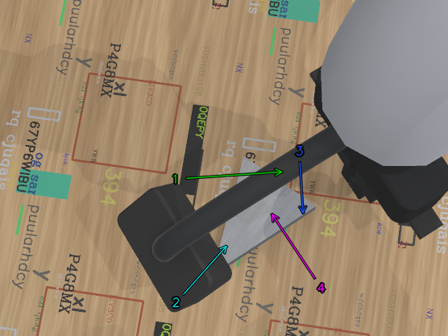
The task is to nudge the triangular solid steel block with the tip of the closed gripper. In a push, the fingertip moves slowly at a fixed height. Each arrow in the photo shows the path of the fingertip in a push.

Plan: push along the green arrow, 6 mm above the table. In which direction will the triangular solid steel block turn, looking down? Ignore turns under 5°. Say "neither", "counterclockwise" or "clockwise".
clockwise
